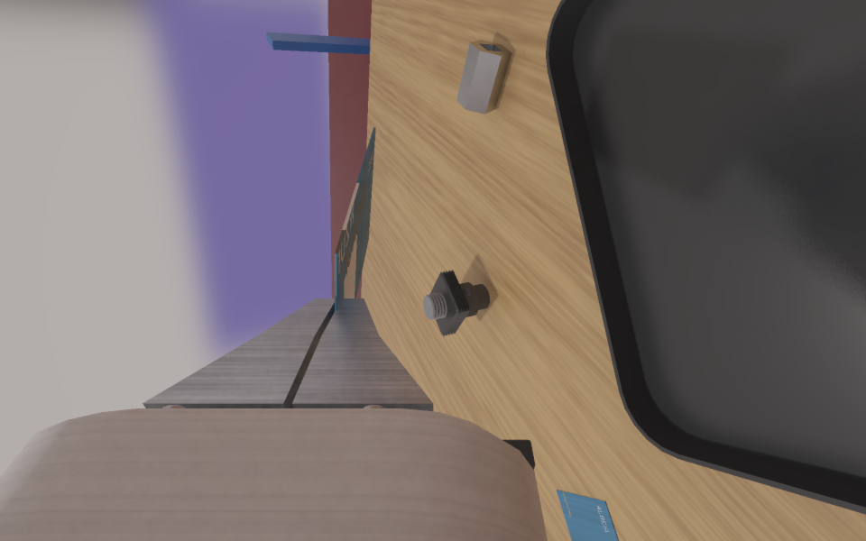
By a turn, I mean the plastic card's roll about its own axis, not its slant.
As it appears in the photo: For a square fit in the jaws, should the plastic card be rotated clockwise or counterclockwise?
counterclockwise
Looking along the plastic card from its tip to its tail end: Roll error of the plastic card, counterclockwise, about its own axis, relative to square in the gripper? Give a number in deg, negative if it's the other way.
+8
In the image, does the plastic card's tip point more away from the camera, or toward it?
away
